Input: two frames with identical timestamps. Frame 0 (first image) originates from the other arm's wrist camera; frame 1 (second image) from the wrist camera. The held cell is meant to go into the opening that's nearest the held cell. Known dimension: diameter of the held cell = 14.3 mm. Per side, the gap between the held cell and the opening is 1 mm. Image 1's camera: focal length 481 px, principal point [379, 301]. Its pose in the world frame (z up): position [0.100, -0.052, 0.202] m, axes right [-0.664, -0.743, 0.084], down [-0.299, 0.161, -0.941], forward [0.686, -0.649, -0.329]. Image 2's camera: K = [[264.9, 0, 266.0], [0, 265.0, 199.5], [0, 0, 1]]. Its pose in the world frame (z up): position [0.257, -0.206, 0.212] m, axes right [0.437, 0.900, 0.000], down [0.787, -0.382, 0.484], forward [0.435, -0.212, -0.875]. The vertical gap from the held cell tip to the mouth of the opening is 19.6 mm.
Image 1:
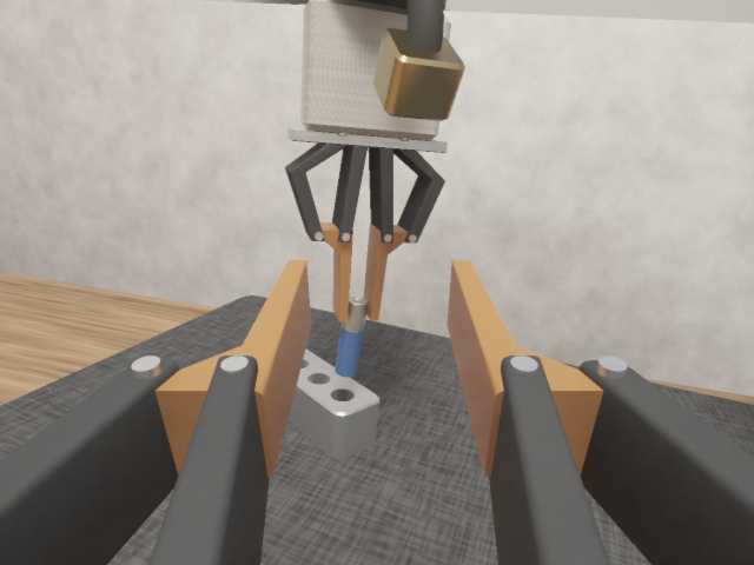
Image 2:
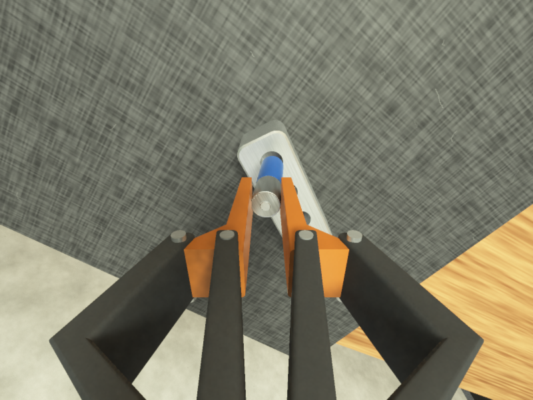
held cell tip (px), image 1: [345, 372]
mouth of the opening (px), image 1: [342, 395]
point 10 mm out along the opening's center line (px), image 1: [343, 381]
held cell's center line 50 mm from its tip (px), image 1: [357, 300]
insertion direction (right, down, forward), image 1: [-0.08, 0.94, 0.33]
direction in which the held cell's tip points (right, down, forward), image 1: [-0.17, 0.94, 0.31]
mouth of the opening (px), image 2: [271, 162]
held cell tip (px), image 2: [272, 166]
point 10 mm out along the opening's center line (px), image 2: [271, 167]
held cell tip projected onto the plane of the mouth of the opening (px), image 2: [271, 155]
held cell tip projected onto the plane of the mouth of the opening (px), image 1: [343, 398]
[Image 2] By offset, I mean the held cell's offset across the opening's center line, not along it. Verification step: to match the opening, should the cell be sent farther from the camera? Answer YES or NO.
YES
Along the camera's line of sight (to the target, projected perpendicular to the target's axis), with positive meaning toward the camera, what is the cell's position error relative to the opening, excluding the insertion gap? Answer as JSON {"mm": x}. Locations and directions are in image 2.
{"mm": 4.7}
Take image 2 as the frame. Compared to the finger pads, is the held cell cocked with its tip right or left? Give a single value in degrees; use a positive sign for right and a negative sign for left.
+5
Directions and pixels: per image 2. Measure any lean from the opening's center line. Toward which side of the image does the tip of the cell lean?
Right
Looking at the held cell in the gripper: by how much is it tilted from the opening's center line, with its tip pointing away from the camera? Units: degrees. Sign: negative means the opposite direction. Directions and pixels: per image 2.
+1
